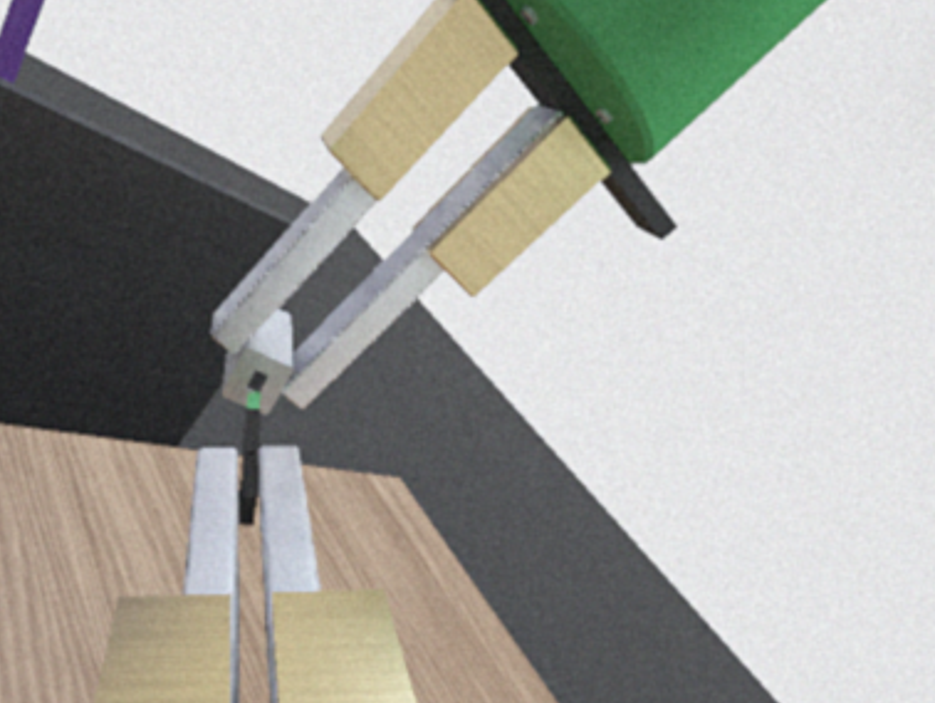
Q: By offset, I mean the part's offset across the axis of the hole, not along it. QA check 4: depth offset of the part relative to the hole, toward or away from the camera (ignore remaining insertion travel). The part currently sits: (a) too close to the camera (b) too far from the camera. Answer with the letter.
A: b
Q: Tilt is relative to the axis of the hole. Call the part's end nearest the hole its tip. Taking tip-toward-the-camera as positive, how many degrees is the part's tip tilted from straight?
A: -3 degrees
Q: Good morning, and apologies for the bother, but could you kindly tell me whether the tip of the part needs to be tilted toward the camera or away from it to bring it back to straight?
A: Toward
